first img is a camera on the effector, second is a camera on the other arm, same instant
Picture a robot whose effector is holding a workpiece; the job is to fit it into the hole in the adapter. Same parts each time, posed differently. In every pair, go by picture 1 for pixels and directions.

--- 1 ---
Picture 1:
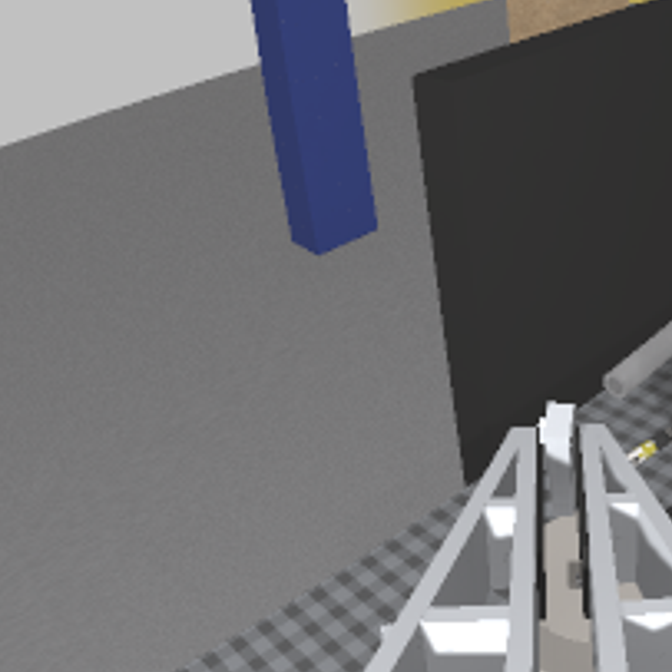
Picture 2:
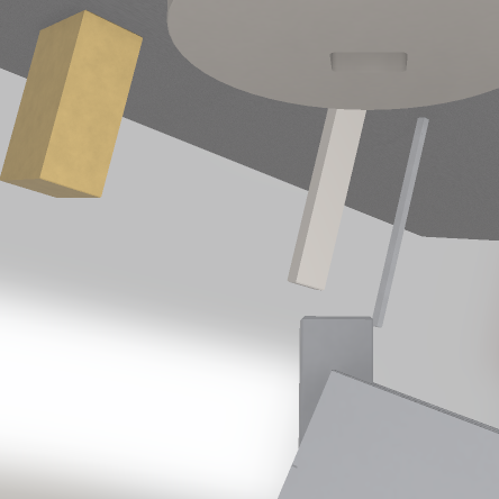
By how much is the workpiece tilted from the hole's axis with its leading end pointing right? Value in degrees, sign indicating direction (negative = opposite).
1
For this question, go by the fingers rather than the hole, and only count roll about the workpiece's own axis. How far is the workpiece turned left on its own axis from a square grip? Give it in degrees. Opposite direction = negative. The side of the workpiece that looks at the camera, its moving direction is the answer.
8
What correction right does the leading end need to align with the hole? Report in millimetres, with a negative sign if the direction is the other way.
2.7
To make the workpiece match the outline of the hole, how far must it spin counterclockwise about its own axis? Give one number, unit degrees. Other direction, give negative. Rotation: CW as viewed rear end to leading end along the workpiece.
8
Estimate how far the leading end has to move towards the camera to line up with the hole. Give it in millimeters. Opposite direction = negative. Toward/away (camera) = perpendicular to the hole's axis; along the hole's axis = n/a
3.2
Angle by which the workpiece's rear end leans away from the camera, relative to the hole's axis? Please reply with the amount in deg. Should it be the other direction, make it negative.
0
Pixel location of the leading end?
x=564, y=503
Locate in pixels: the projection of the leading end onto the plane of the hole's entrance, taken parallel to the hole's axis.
x=566, y=563

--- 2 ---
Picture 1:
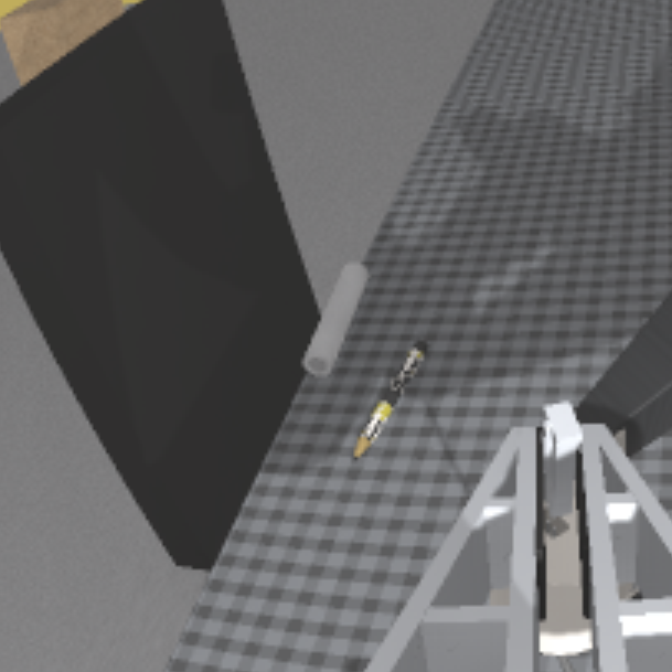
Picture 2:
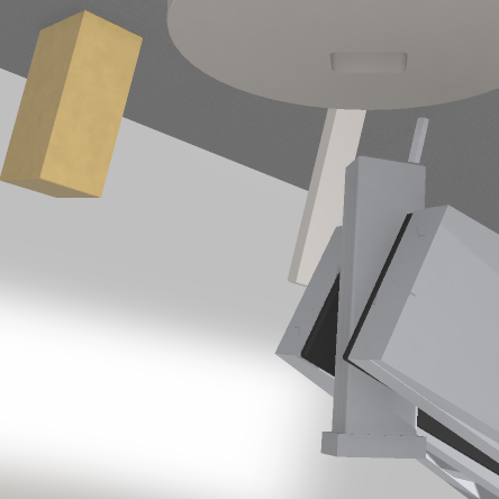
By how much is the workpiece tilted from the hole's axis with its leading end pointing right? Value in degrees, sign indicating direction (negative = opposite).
-1
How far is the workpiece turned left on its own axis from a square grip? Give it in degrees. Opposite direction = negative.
-15
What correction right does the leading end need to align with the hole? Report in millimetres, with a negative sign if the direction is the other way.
-1.0
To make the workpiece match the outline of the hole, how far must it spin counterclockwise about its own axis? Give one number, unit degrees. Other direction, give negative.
20
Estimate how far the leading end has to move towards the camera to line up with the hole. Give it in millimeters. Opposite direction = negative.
-1.3
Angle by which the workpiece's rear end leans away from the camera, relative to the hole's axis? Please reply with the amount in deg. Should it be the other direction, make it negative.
4
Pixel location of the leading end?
x=557, y=503
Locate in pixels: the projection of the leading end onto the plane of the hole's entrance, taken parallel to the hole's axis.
x=555, y=527

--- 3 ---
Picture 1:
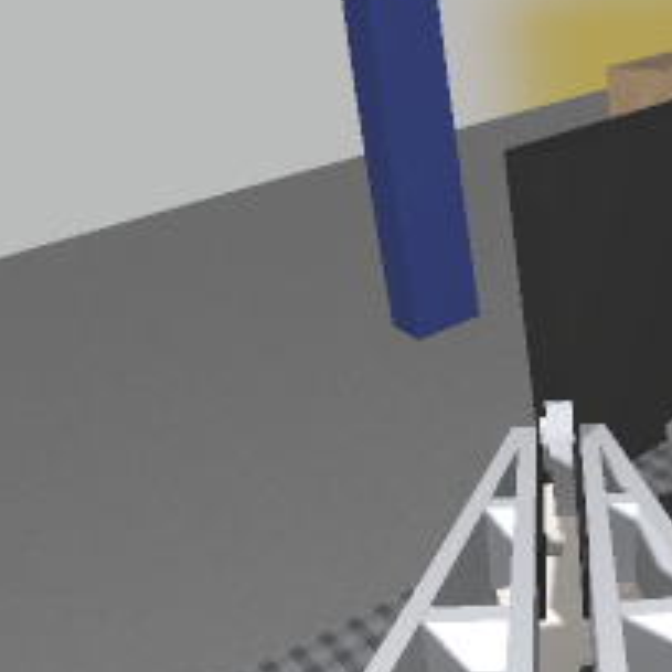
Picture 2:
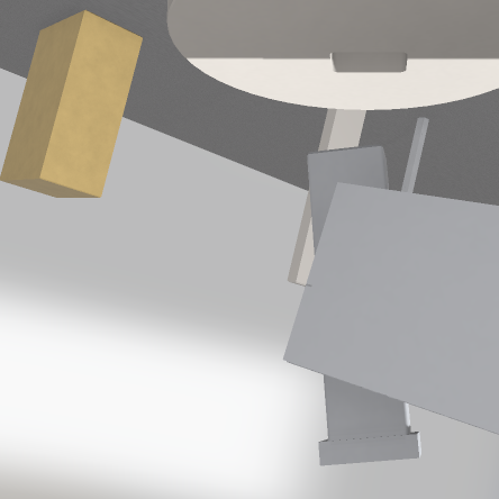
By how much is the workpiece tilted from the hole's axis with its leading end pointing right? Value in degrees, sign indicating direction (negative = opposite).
-2
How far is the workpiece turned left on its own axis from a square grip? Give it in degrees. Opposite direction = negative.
0
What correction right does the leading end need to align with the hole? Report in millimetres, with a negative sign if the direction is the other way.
-3.9
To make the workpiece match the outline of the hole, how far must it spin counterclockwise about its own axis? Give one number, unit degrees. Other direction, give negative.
-6
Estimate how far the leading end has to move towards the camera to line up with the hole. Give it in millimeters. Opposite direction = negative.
1.3
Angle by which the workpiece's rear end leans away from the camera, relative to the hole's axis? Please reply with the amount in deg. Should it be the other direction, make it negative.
-5
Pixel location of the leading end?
x=565, y=504
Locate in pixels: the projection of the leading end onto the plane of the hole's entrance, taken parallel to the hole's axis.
x=569, y=534
